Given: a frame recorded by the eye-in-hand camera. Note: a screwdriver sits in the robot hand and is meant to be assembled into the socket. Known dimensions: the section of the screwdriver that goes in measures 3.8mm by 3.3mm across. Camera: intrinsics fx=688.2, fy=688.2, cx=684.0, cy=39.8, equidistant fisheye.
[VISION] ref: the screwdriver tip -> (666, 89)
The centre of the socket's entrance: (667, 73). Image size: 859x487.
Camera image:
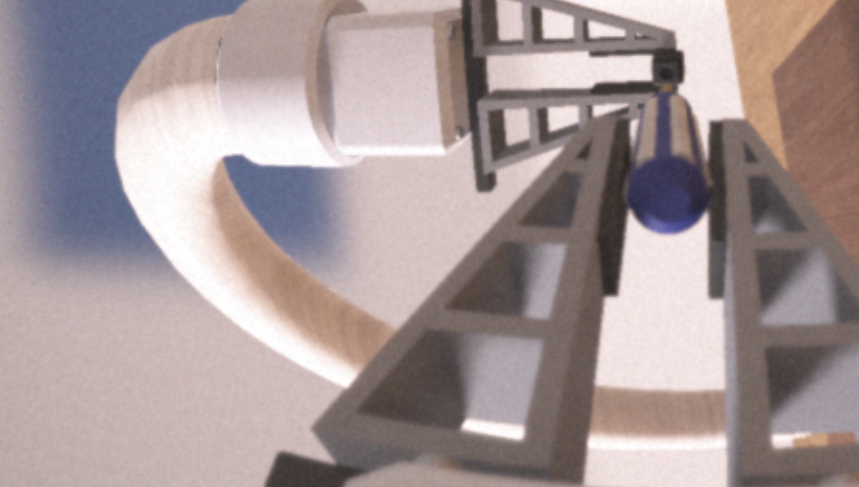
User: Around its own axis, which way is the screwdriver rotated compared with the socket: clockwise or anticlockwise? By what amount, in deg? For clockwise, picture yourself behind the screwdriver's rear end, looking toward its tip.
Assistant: Unclear from this view: somewhere between 26 degrees clockwise and 14 degrees anticlockwise. A closer look or another angle would help.
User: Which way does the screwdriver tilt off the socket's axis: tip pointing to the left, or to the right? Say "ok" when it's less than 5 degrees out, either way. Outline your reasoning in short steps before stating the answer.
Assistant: Tip at (666, 89)
50 mm back along its center line: (667, 128)
If it were straight, that would be at (657, 129)
The difference has a component of 9.7 px to the right
At about 4.67 px/mm, that's 9.7 / 4.67 = 2.1 mm
Its rear end leans asin(2.1 / 50) = 2° that way, so its tip points to the left
Answer: ok
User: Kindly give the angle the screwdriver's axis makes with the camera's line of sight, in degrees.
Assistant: 10 degrees
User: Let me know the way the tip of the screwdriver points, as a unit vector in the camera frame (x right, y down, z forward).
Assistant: [-0.03, -0.10, 0.99]
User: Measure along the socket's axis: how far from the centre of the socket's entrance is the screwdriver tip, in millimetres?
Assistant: Hard to tell when looking along the axis: about 11 to 34 mm. A look from the side would settle it.
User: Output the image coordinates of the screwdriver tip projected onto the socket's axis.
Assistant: (663, 88)
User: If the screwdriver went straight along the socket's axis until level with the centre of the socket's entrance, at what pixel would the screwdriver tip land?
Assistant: (670, 74)
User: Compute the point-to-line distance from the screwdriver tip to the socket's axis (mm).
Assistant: 1.1 mm
